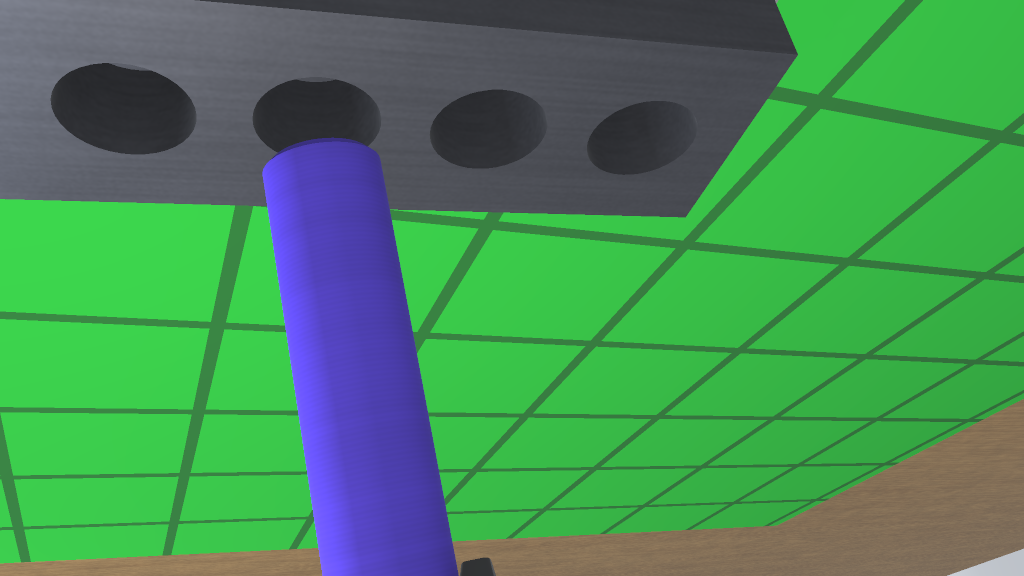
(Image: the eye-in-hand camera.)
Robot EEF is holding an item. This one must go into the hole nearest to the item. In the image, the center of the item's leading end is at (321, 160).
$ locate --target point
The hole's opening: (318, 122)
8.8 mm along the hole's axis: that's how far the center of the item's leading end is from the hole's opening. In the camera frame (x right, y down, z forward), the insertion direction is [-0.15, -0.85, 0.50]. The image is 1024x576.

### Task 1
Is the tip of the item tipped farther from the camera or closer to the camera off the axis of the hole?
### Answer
Closer

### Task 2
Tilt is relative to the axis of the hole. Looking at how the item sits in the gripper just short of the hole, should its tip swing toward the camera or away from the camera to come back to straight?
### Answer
Its tip should swing 14.2° away from the camera.

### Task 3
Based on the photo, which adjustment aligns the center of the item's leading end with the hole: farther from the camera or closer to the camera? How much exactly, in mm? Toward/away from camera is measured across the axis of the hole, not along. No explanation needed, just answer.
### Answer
2.0 mm farther

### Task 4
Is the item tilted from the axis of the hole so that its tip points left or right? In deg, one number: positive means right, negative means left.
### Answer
-6.1

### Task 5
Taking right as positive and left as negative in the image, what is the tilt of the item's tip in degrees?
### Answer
-6.1°
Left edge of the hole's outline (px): (252, 122)
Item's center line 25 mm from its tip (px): (350, 335)
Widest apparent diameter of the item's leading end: 101 px
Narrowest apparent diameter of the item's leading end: 42 px
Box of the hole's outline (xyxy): [253, 77, 381, 161]
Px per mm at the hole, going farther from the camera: 4.7
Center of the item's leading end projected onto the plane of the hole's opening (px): (318, 112)
